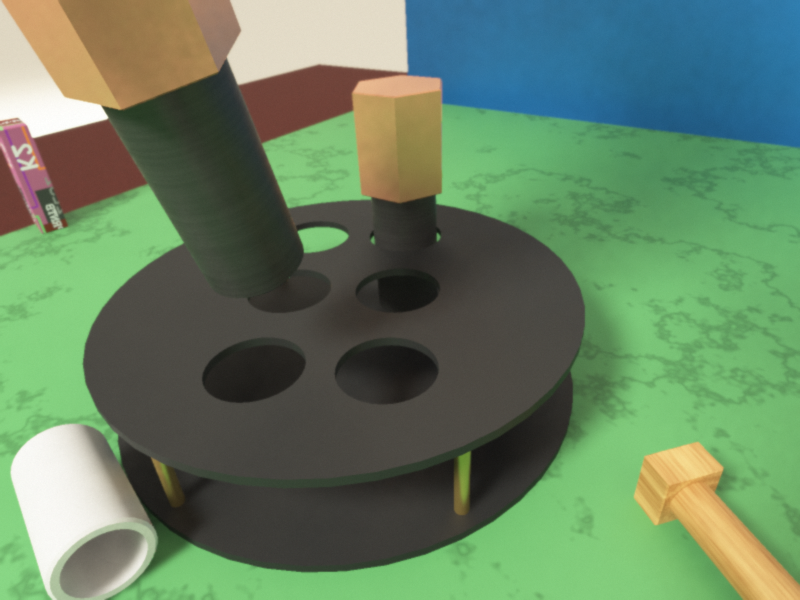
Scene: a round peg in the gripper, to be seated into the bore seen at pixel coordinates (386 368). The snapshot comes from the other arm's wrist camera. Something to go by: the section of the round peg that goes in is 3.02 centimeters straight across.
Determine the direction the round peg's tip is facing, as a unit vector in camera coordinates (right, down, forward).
[0.18, 0.67, 0.72]
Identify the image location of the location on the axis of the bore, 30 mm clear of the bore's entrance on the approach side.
(380, 291)
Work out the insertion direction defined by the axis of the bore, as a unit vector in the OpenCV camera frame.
[0.05, 0.84, 0.53]
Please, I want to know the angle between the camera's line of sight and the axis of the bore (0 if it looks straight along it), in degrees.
51°
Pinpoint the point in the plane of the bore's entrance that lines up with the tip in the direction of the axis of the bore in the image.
(278, 362)
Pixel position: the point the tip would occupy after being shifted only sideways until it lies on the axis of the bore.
(378, 269)
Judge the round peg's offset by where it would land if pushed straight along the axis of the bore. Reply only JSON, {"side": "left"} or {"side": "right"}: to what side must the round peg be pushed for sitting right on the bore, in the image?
{"side": "right"}
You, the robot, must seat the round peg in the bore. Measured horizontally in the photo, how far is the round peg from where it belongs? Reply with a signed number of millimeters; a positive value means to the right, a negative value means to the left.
-35 mm
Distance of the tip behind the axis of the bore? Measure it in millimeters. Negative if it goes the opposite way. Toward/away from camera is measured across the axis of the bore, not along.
12
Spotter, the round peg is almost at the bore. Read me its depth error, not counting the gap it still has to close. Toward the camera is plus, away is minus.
-12 mm
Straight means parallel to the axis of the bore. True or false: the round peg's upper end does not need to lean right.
false
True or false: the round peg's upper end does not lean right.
true
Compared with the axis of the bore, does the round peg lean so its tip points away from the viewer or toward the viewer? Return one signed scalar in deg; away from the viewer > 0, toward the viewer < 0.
13
